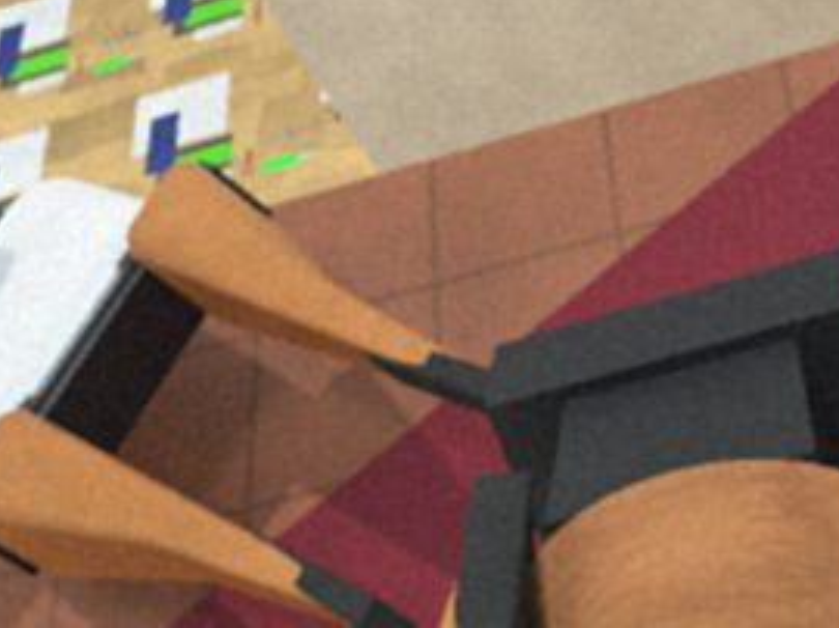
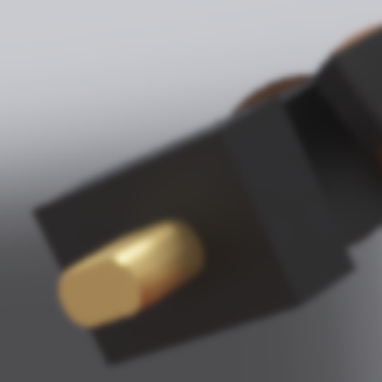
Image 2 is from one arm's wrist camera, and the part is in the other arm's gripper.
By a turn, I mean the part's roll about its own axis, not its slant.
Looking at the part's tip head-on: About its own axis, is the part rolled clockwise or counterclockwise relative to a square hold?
clockwise

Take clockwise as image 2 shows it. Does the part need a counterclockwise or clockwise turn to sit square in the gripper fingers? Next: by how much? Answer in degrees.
counterclockwise, 18°

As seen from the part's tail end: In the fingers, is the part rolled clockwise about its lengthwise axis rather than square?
no

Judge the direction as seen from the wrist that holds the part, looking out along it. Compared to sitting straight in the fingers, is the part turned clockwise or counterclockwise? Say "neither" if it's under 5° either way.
counterclockwise
